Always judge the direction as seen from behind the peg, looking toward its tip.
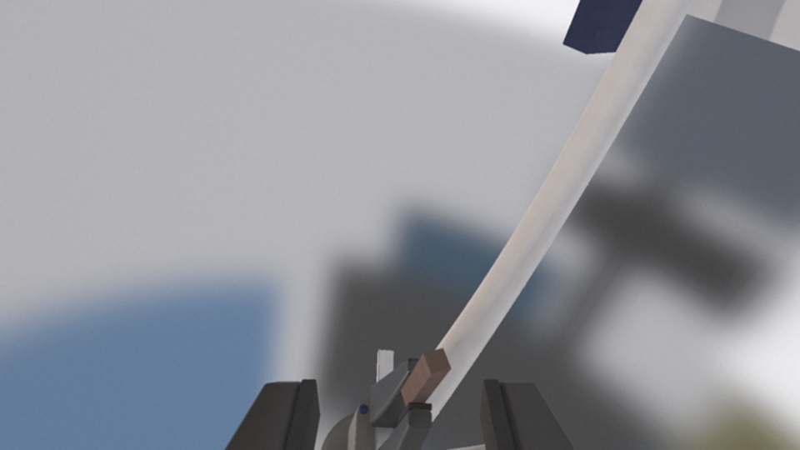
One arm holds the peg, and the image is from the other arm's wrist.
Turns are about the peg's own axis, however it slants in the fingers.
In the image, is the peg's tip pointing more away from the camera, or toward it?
toward
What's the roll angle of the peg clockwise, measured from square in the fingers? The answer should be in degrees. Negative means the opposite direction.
19
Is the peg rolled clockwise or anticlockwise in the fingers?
clockwise
